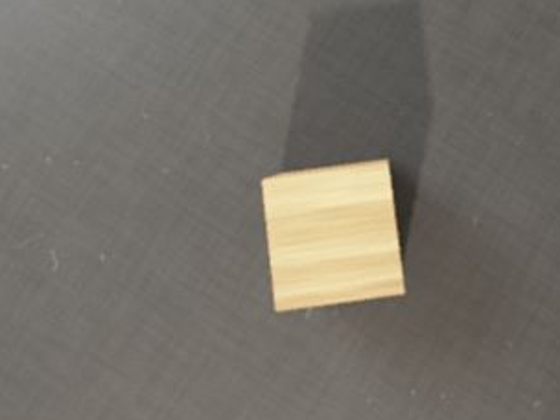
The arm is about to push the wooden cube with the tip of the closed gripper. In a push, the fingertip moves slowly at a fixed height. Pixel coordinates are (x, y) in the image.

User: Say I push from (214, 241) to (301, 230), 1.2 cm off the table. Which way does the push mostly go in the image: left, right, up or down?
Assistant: right

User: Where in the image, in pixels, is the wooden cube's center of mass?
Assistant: (336, 228)

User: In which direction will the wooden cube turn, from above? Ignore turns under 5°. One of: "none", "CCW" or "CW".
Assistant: none
